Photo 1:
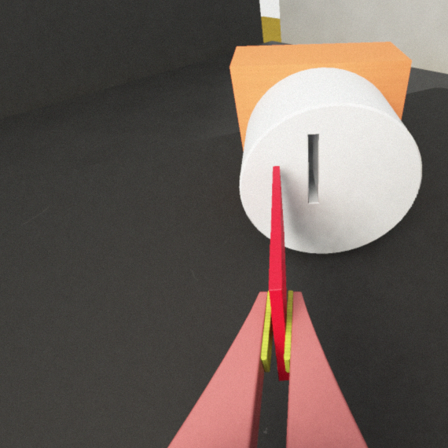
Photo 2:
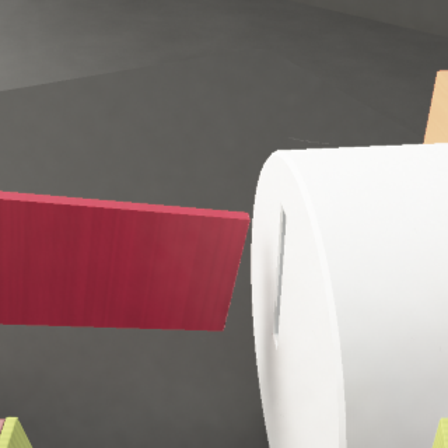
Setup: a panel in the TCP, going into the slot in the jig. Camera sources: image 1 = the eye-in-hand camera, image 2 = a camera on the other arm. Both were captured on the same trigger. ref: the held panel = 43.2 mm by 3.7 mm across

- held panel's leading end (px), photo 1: [278, 201]
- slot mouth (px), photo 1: [313, 171]
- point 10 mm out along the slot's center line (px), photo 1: [315, 181]
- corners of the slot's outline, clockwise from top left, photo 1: [307, 135], [319, 134], [318, 202], [308, 203]
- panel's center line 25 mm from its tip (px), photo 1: [279, 225]
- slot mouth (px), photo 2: [278, 280]
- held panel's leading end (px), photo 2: [235, 274]
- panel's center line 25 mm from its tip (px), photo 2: [153, 270]
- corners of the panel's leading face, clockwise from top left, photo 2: [248, 212], [250, 219], [223, 331], [222, 323]
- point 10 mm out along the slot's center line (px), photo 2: [243, 283]
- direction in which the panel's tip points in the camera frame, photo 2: [0.95, 0.07, 0.31]
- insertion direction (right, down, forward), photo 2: [0.97, -0.07, 0.21]
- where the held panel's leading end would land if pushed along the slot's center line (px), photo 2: [263, 272]
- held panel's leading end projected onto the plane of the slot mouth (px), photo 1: [278, 192]
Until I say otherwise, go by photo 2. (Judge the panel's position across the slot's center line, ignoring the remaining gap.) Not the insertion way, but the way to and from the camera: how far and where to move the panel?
24 mm closer to the camera
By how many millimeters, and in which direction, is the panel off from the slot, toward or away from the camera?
24 mm away from the camera
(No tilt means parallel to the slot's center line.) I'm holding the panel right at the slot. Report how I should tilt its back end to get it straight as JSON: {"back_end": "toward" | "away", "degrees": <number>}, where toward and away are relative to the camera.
{"back_end": "away", "degrees": 6.4}
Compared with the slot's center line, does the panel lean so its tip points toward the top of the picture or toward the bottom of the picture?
down
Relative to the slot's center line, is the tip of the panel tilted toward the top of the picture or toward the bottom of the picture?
down
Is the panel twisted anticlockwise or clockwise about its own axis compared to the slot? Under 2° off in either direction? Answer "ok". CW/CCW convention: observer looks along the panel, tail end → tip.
ok
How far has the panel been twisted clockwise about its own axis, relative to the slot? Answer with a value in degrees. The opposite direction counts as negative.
0.4
